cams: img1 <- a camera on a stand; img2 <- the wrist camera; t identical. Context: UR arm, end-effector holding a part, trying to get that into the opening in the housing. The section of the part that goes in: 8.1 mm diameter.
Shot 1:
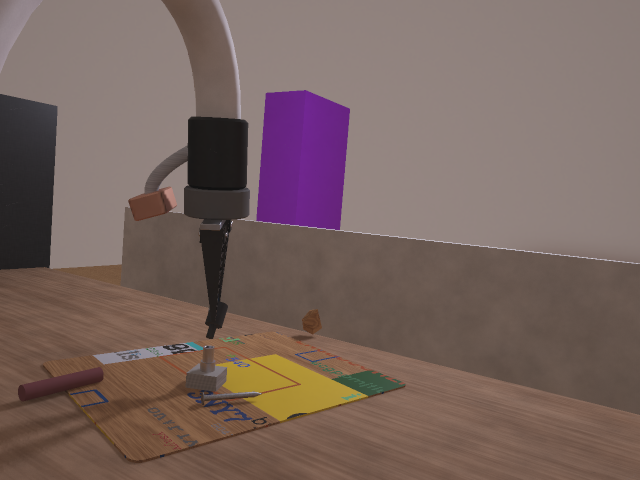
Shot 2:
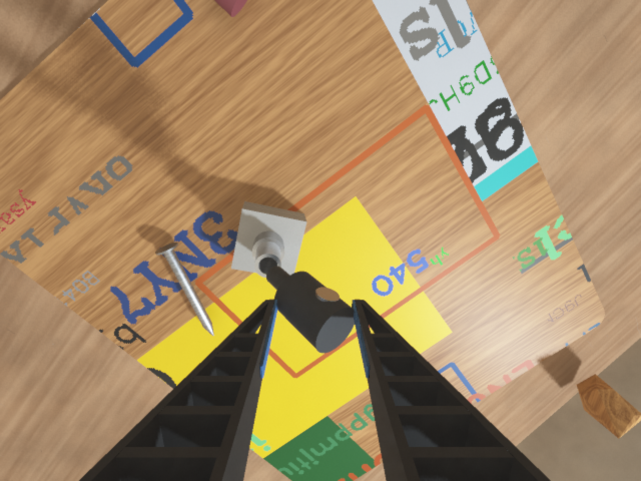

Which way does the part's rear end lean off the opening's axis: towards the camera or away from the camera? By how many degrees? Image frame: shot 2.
Away, 10 degrees
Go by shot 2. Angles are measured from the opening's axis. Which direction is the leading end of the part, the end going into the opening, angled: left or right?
left
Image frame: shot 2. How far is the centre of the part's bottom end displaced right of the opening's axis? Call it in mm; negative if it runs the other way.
2.5
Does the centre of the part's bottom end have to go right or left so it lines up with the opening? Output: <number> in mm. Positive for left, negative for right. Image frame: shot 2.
2.5
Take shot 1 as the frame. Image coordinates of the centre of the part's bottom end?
(209,337)
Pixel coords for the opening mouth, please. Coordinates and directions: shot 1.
(209,347)
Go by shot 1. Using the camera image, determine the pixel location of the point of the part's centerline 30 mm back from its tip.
(217,312)
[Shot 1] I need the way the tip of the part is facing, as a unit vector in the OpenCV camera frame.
[-0.19, 0.84, -0.50]
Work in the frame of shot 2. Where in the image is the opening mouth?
(268,265)
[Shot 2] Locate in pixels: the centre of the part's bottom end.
(273,273)
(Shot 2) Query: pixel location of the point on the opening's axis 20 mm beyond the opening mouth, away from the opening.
(267,287)
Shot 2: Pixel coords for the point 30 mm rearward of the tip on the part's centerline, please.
(319,314)
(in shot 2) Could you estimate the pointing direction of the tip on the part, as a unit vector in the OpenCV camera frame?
[-0.63, -0.42, 0.65]
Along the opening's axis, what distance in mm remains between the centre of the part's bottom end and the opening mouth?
9.3 mm
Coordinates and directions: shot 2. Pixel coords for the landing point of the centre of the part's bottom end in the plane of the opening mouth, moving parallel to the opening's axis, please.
(273,264)
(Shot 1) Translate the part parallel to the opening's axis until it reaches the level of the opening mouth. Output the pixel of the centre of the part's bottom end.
(208,346)
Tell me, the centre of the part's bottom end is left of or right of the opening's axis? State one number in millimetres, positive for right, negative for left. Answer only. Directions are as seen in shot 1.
-0.2
